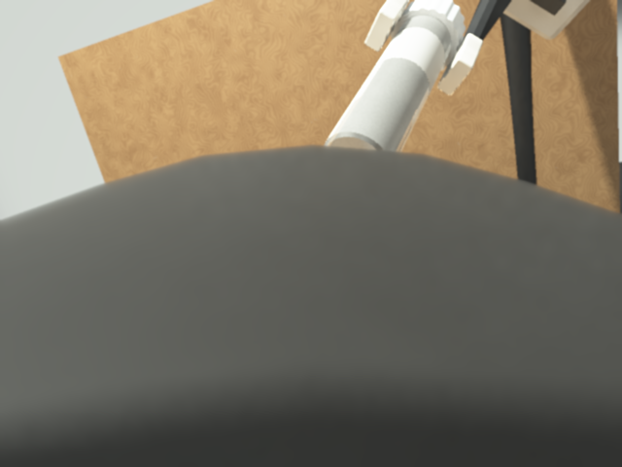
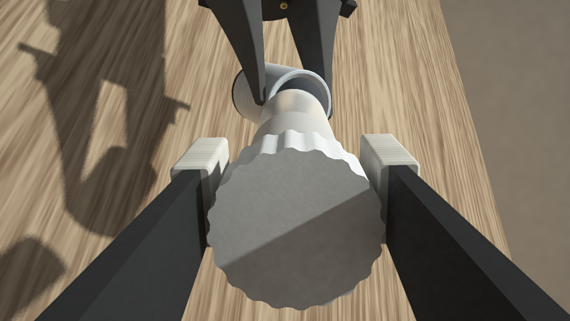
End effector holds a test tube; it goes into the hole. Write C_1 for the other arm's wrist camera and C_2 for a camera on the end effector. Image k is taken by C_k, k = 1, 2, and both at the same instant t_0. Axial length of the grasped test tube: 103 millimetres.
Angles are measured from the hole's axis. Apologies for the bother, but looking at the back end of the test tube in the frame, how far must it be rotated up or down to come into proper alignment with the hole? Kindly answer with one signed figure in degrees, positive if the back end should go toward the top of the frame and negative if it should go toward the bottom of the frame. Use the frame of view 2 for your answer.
+10°
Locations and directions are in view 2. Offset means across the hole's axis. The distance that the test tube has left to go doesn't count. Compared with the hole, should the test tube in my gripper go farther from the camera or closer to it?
It should go farther from the camera.
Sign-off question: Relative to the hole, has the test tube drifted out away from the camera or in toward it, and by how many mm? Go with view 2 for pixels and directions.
In toward the camera, 14.4 mm
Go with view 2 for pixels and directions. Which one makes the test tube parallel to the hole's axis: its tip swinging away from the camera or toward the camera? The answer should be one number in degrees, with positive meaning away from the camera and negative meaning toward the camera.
-24
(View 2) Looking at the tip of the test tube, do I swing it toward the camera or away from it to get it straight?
Toward
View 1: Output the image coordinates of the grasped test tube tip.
(355,163)
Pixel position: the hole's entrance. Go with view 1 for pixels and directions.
(313,216)
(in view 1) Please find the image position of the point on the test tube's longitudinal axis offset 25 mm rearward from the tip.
(378,122)
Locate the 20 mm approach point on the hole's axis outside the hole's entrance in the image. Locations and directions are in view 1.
(312,166)
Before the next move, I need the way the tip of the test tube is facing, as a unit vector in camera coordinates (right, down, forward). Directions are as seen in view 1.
[-0.42, 0.74, -0.53]
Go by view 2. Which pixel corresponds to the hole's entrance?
(300,106)
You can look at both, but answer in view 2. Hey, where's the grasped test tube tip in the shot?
(293,120)
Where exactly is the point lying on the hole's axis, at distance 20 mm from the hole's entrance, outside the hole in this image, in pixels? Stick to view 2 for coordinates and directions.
(321,114)
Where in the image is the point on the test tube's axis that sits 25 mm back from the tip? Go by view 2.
(293,135)
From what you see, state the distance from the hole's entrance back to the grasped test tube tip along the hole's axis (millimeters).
24.9
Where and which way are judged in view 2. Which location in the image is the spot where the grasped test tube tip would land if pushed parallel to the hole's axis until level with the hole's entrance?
(269,110)
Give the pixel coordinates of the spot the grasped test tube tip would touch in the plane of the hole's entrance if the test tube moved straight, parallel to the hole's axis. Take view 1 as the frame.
(359,223)
